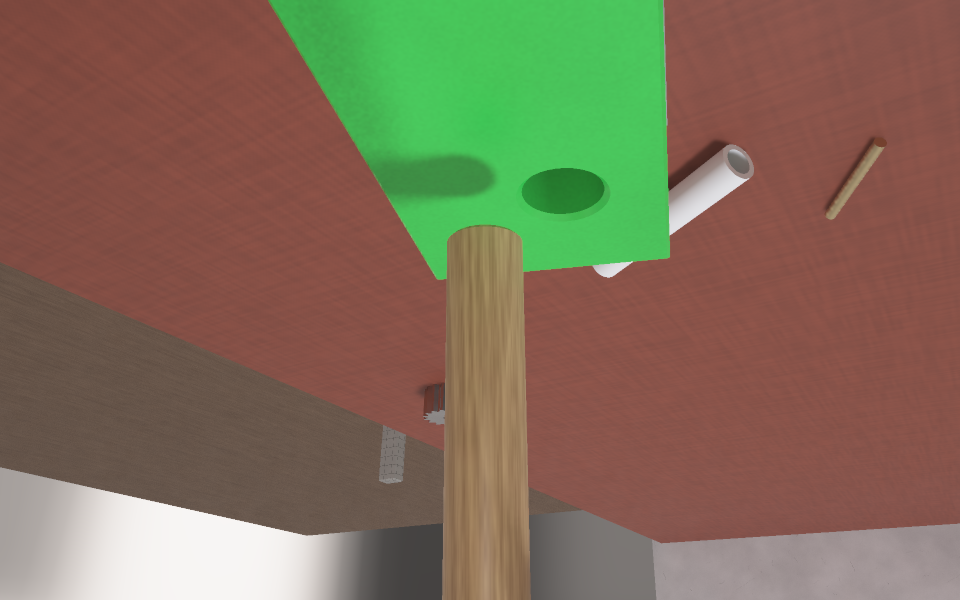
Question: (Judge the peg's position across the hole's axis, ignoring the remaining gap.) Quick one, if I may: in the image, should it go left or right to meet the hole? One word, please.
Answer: right
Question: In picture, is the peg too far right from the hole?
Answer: No
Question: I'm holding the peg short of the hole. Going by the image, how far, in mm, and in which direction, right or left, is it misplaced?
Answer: 13.1 mm, left
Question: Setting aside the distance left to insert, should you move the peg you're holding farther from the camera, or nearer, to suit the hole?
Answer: Farther
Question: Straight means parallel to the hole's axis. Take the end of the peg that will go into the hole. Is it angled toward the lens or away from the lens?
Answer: Toward the lens
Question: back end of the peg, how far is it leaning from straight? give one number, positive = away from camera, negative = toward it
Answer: +6°
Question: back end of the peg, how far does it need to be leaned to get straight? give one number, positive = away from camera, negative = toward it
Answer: -6°
